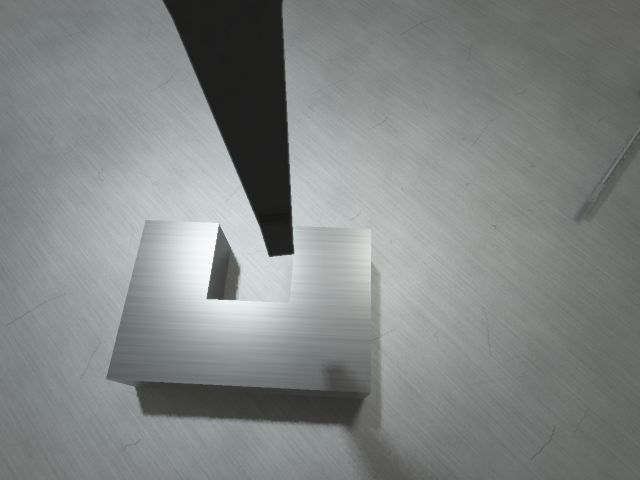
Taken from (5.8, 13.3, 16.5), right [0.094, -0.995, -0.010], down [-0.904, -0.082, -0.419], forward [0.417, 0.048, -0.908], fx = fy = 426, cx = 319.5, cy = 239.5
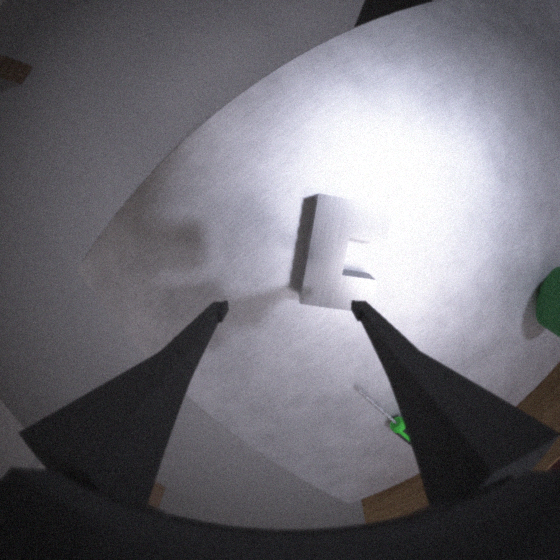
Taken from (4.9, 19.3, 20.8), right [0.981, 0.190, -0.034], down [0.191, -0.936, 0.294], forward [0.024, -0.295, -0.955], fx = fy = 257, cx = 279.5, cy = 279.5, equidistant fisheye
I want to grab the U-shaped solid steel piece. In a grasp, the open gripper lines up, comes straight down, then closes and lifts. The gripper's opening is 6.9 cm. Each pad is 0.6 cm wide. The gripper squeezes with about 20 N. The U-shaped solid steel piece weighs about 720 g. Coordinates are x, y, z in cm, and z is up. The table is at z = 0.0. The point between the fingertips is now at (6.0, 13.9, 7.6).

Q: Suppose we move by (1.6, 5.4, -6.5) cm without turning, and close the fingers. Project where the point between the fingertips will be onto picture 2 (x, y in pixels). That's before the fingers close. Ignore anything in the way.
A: (324, 210)

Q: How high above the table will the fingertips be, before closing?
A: 1.1 cm

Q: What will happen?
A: A finger hits the U-shaped solid steel piece on the way in.

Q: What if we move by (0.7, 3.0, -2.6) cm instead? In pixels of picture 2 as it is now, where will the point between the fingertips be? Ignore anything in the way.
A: (309, 246)

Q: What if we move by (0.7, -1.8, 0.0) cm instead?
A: (295, 335)
